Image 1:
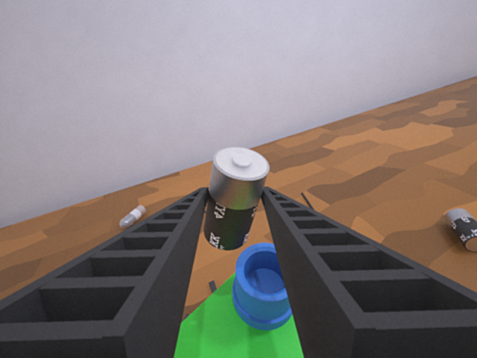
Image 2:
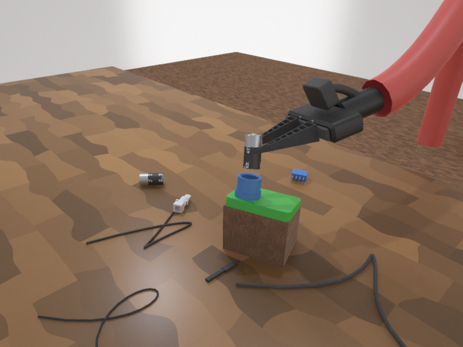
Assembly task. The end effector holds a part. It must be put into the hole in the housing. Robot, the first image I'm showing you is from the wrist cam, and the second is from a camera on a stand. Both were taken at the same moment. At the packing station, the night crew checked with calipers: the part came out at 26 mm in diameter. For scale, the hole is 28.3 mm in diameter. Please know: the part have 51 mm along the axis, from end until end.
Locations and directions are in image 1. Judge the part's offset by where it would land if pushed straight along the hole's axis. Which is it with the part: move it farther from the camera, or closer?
Move it closer to the camera, 9.3 mm.
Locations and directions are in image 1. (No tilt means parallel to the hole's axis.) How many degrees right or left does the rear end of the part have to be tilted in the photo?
10° left.
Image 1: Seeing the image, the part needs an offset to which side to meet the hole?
The right
